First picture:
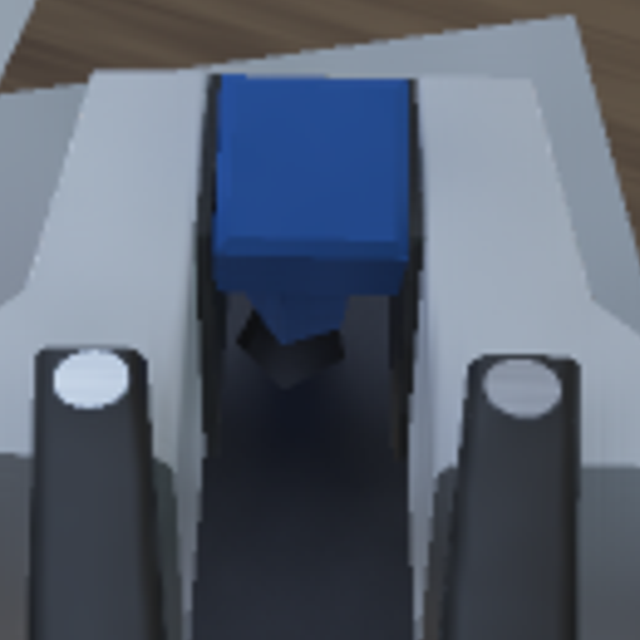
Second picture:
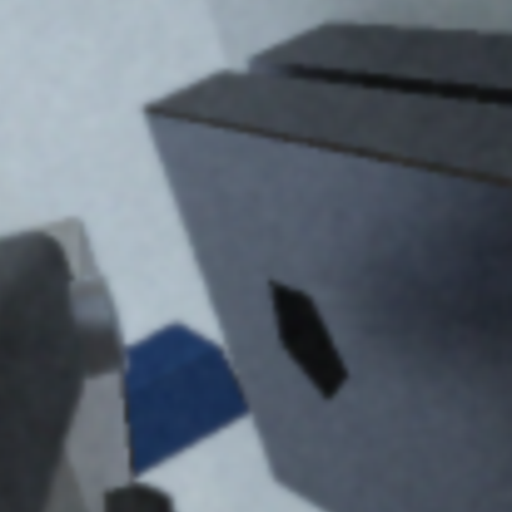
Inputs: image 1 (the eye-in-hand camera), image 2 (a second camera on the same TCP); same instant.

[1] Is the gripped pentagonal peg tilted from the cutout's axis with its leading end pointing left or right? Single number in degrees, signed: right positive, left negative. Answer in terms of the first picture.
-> -1

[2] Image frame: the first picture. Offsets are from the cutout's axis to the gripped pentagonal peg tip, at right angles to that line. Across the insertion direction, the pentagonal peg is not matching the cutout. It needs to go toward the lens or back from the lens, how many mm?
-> Toward the lens, 1 mm.

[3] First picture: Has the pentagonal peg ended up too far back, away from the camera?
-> Yes

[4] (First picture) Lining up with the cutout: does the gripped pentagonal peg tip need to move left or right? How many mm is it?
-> 0 mm

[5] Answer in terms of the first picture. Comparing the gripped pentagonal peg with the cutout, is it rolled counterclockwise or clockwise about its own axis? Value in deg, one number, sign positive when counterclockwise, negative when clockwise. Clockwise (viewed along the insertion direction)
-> -10

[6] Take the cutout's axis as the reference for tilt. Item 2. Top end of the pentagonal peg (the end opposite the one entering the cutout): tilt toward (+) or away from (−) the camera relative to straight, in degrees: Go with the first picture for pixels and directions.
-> 5°

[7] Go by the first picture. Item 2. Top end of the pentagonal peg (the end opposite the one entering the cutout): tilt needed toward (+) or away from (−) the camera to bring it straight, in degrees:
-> -5°
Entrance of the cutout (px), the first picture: (292, 333)
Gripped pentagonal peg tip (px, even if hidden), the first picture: (298, 297)
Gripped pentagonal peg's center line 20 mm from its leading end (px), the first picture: (306, 230)
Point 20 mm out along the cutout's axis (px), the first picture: (294, 253)
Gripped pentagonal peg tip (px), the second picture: (214, 372)
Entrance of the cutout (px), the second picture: (306, 339)
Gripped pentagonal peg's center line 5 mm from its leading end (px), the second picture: (158, 403)
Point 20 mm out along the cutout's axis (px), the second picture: (69, 458)
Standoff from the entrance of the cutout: 7 mm
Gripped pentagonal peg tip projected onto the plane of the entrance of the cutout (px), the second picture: (299, 330)
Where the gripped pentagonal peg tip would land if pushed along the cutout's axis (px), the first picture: (297, 325)
